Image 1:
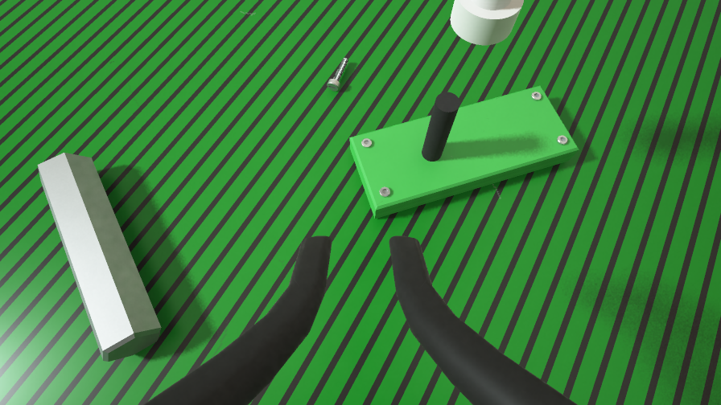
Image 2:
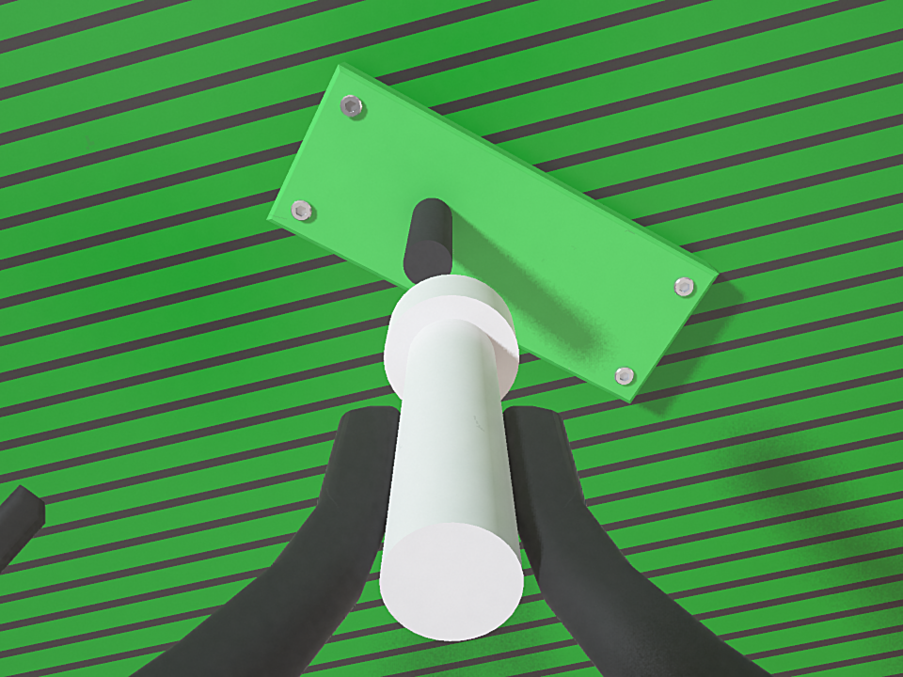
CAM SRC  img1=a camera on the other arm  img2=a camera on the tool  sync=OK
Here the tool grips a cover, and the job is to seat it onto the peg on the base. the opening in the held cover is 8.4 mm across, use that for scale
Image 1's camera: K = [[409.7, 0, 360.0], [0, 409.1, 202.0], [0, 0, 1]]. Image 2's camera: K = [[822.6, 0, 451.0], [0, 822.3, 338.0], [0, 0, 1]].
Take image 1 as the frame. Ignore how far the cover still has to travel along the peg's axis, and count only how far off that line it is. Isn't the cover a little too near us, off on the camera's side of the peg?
No
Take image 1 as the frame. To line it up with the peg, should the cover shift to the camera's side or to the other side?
the camera's side
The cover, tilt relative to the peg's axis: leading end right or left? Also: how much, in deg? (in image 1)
0°
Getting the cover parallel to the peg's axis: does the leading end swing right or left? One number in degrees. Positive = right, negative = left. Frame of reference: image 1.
0
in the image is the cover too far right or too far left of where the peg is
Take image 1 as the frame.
too far right
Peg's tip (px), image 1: [447, 102]
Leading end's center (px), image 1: [481, 22]
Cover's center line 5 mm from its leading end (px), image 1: [486, 6]
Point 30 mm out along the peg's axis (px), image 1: [470, 30]
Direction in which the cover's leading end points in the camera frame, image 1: [0.00, 0.39, 0.92]
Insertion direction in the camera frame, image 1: [0.00, 0.39, 0.92]
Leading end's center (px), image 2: [451, 333]
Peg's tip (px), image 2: [427, 264]
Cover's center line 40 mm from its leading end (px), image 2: [451, 508]
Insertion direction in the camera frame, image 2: [0.00, -0.36, 0.93]
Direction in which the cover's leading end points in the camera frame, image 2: [0.00, -0.36, 0.93]
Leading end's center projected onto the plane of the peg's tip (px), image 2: [451, 266]
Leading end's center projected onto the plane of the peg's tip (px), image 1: [456, 95]
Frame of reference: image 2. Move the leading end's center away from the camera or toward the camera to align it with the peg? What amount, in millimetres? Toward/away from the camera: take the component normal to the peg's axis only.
Toward, 0.2 mm
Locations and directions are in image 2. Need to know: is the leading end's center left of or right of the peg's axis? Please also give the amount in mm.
Right, 3.9 mm
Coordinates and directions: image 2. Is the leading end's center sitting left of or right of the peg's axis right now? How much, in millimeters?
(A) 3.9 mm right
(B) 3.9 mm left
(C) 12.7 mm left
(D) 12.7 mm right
A
